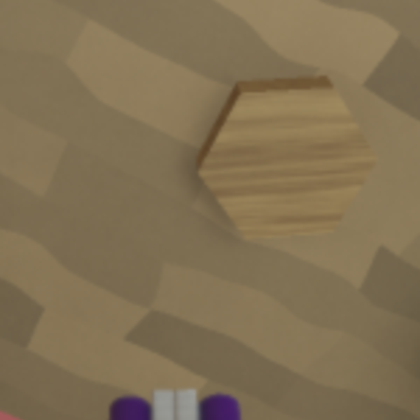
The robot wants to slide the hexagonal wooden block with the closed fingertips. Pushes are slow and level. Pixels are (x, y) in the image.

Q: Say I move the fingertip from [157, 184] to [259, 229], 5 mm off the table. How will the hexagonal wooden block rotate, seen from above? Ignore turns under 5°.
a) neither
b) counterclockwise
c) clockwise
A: b
